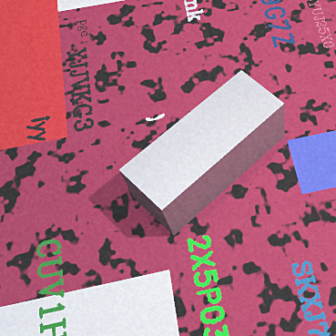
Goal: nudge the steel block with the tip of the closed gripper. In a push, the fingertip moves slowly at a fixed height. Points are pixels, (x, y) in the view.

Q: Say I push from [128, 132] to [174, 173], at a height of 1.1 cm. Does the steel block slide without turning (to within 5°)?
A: No.
